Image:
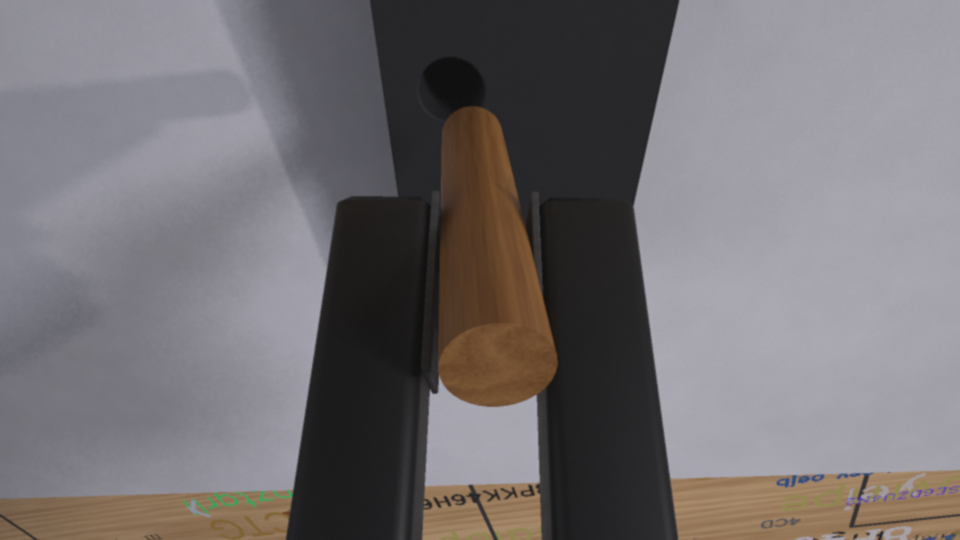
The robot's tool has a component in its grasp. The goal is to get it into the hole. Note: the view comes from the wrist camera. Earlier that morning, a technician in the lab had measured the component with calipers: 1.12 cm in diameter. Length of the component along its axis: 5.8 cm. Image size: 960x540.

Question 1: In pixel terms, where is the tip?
[472, 136]
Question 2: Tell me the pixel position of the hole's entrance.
[451, 91]
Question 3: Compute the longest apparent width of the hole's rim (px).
67 px
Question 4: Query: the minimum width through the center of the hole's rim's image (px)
63 px
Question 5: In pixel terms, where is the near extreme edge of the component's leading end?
[475, 106]
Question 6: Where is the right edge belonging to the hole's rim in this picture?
[483, 95]
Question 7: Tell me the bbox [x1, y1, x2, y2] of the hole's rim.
[418, 58, 483, 122]
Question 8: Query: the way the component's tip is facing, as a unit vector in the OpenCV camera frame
[-0.05, -0.58, 0.81]
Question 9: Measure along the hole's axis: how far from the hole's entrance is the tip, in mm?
18.5 mm
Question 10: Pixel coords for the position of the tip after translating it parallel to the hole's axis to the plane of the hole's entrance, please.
[474, 95]
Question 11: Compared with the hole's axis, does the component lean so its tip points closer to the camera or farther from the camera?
Farther
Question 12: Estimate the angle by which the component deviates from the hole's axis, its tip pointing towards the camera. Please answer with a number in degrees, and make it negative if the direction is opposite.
-7
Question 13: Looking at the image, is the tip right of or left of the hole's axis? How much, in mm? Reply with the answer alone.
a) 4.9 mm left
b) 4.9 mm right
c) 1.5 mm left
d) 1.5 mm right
b
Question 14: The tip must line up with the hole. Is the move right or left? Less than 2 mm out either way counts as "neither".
Left
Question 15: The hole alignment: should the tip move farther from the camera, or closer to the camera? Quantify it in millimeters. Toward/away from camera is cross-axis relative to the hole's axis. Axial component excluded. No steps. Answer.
Closer, 0.2 mm
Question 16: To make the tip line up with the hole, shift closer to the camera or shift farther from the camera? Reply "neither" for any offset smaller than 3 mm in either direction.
neither
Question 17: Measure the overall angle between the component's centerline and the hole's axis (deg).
7°
